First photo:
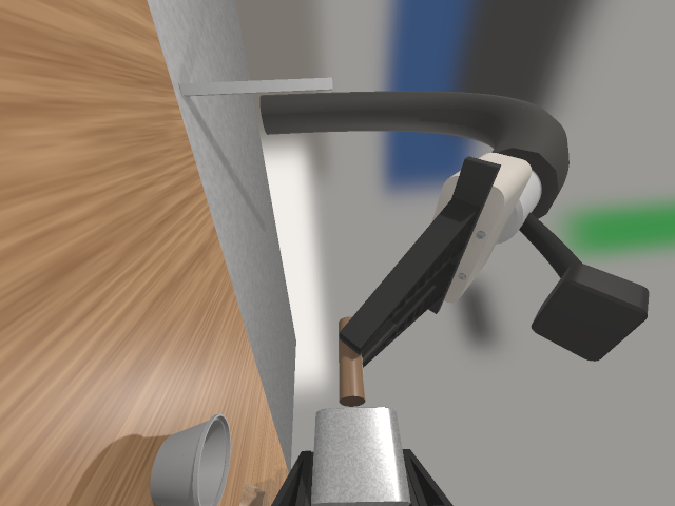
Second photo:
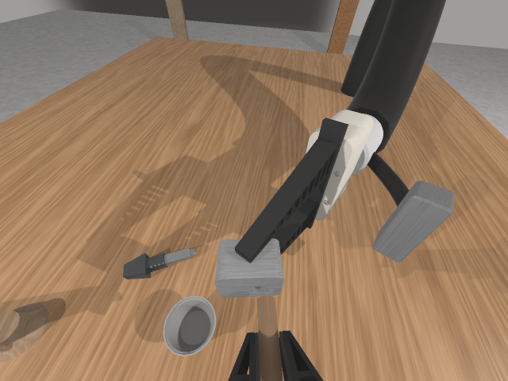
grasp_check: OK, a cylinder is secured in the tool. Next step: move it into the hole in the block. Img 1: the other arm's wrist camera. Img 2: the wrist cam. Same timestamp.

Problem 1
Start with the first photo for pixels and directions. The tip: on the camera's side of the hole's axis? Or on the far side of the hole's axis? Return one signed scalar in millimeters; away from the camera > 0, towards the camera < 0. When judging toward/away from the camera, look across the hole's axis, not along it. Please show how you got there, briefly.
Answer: The first photo: tip at (352, 401), hole at (346, 421)
The second photo: tip at (265, 298), hole at (259, 290)
Let g be the gap along the axis, d the offset away from the first photo's camera, and s the offset to the right in the first photo
s ≈ 2.4 mm
In the first photo it looks 6.4 mm out along the axis: 0.95 g - 0.3 d = 6.4
In the second photo it looks 3.4 mm across the axis (right is positive): -1.0 d + 0.08 s = 3.4
Solving: g = 5.7 mm, d = -3.2 mm
So: -3.2
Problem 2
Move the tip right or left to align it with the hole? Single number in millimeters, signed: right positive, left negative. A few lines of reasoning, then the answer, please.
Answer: Tip at (352, 401), hole at (346, 421)
Gap along the axis ≈ 5.7 mm
Pushed straight in, it lands at (353, 418)
Its miss has a component of 6.5 px right
Scale that way ≈ 2.74 px/mm
Offset = 6.5 / 2.74 = 2.4 mm
So: -2.4
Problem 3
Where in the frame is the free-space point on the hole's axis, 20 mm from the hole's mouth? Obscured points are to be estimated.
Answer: (345, 369)
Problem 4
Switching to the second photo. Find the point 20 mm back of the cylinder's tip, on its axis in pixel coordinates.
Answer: (269, 343)
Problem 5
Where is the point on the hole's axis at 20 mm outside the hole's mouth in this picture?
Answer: (261, 330)
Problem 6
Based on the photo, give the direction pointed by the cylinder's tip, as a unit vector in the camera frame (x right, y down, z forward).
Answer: [-0.04, -0.71, 0.70]
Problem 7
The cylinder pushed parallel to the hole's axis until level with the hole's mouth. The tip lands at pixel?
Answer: (265, 288)
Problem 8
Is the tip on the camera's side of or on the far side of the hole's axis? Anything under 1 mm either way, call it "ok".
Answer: Camera's side
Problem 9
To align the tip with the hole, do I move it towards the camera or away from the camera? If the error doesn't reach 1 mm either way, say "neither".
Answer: Away
